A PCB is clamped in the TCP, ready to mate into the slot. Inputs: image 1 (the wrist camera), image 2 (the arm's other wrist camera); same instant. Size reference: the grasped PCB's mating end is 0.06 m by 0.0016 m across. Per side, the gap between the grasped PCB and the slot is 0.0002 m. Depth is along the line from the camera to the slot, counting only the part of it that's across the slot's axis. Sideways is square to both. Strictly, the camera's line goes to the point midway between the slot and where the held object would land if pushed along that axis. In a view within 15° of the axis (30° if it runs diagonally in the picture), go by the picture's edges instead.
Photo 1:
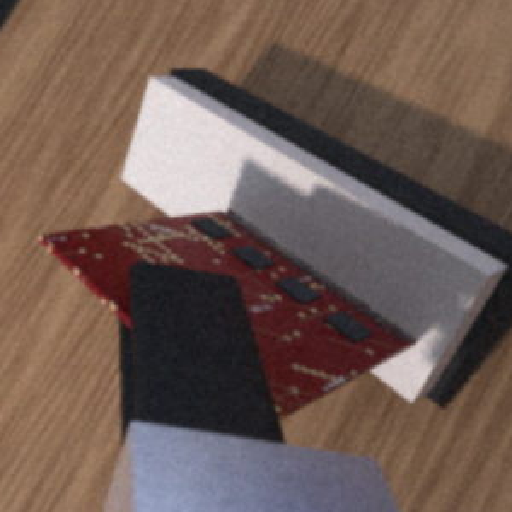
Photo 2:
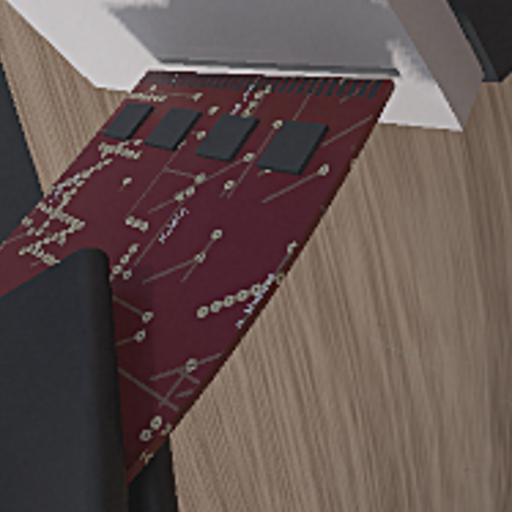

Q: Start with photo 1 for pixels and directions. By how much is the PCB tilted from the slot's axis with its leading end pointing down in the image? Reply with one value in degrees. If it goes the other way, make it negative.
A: 2
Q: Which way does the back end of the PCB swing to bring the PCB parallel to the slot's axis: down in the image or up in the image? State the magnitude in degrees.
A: down, 2°
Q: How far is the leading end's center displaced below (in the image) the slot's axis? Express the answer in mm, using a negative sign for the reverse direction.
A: 0.1
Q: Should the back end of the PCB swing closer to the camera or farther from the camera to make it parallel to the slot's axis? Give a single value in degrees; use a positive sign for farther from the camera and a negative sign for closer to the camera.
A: 5
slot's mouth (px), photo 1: (309, 270)
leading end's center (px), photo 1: (305, 271)
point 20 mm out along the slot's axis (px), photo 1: (263, 286)
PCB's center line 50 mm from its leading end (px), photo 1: (180, 307)
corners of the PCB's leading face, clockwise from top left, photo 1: (224, 211), (409, 340), (406, 345), (222, 216)
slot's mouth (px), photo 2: (256, 67)
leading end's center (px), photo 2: (251, 76)
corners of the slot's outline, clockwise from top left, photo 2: (155, 58), (392, 69), (398, 78), (161, 65)
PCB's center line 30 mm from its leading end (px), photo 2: (150, 213)
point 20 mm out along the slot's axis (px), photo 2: (196, 161)
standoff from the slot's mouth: 2.0 mm
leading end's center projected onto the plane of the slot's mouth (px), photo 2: (256, 67)
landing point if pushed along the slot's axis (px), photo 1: (310, 270)
